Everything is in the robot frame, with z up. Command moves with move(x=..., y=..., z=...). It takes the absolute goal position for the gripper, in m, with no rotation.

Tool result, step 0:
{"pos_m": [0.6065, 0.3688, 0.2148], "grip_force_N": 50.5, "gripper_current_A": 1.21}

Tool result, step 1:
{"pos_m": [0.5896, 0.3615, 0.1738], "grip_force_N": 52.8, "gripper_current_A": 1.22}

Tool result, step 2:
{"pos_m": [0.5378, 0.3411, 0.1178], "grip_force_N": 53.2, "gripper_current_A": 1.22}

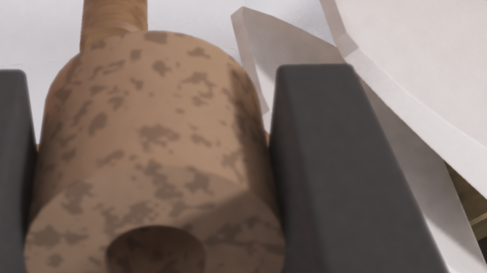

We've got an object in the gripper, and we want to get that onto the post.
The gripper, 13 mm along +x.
move(x=0.5508, y=0.3411, z=0.1178)

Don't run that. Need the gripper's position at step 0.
[0.6065, 0.3688, 0.2148]
